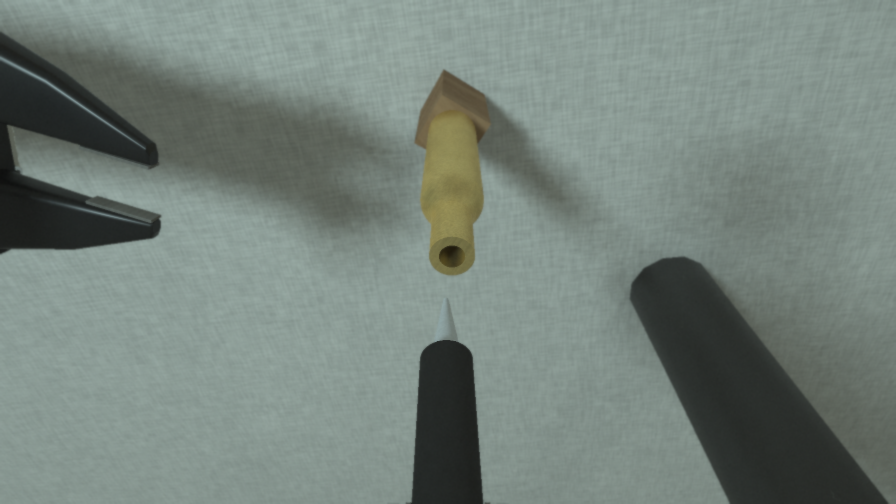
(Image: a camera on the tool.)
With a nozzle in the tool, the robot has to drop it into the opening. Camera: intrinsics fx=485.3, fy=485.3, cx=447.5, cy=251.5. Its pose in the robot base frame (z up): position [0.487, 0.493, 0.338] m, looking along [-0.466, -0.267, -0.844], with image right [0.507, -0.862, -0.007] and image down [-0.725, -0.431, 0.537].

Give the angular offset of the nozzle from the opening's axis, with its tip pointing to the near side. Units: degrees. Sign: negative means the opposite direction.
-1
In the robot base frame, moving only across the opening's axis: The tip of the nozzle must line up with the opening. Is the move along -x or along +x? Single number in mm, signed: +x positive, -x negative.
3.6
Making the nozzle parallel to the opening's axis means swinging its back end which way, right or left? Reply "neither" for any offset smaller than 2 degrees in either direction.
neither
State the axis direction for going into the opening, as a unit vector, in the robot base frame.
[0.00, 0.00, -1.00]
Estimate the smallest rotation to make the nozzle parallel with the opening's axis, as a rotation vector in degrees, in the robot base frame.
[0, -1, 0]
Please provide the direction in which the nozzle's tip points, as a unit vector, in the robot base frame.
[-0.02, 0.00, -1.00]
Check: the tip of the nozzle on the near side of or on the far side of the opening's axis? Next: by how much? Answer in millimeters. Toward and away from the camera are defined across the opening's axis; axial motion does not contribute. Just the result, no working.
Far side, 3.1 mm
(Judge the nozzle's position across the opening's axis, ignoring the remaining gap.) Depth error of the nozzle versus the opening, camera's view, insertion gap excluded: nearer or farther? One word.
farther
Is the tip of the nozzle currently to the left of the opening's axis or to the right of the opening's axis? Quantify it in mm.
Left, 1.8 mm
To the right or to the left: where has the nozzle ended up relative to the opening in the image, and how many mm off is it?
To the left, 1.8 mm
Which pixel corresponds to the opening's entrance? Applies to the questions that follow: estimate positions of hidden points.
(452, 256)
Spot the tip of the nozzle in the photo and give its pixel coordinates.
(446, 299)
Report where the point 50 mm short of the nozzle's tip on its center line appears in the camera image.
(447, 438)
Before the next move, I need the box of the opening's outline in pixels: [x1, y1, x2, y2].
[439, 245, 465, 267]
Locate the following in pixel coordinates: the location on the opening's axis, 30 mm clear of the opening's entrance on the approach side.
(452, 314)
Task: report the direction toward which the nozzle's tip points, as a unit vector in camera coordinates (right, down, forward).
[-0.01, -0.52, 0.85]
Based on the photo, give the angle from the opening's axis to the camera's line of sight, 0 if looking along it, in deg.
33 degrees
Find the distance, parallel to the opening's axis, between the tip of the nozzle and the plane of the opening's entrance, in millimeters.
19.5 mm
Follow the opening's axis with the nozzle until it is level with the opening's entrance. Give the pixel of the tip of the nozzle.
(446, 264)
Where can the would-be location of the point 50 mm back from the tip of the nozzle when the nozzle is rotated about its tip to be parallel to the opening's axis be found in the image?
(443, 441)
